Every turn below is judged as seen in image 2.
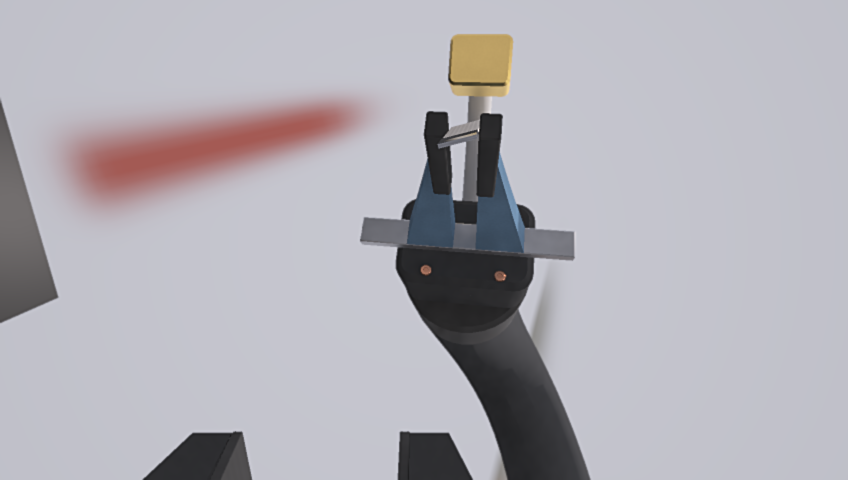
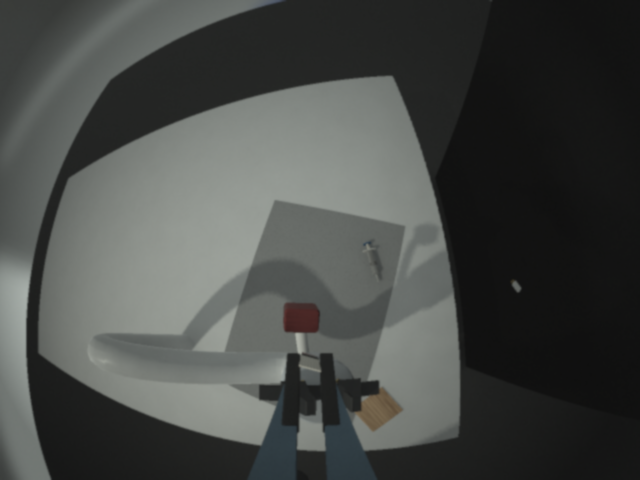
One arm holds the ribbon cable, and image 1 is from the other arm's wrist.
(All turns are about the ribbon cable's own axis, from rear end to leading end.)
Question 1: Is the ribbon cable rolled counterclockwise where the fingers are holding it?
No
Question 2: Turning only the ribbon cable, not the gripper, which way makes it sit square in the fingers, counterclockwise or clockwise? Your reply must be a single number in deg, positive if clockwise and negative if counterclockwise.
-17
